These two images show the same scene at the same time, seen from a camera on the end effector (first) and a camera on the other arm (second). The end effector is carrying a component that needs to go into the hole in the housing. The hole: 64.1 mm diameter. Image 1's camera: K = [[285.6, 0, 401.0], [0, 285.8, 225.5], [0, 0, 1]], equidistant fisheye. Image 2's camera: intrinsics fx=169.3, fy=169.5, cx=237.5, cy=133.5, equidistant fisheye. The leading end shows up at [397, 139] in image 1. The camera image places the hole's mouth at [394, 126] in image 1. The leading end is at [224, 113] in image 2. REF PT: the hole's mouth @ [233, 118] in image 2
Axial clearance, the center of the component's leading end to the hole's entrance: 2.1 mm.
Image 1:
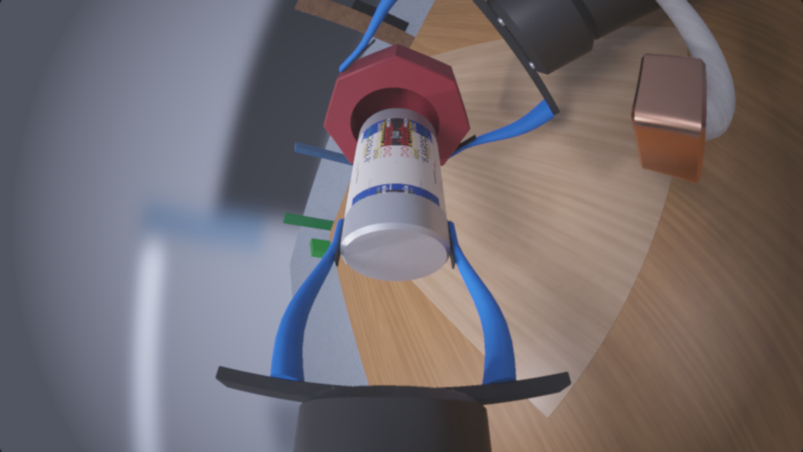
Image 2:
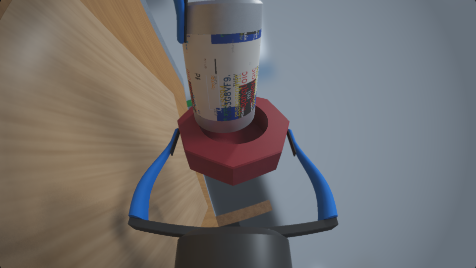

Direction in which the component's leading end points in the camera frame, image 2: [-0.01, 0.70, 0.72]
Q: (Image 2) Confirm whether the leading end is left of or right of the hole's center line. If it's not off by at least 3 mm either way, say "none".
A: Left
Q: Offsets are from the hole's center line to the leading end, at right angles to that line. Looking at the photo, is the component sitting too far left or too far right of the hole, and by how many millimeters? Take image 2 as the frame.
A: Too far left, 8.5 mm
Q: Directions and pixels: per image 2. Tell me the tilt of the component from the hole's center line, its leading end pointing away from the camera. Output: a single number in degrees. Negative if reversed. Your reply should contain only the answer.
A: 2
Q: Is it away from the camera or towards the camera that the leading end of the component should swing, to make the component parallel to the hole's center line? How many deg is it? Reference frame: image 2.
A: Towards, 2 degrees
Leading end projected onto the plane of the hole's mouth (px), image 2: [224, 115]
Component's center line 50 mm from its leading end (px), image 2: [222, 63]
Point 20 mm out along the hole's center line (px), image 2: [233, 100]
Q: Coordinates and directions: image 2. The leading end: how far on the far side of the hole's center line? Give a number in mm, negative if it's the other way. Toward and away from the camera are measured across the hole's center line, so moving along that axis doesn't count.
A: 5.8
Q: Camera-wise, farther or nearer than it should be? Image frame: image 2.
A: Farther
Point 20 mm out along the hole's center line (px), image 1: [392, 143]
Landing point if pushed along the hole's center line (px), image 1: [397, 137]
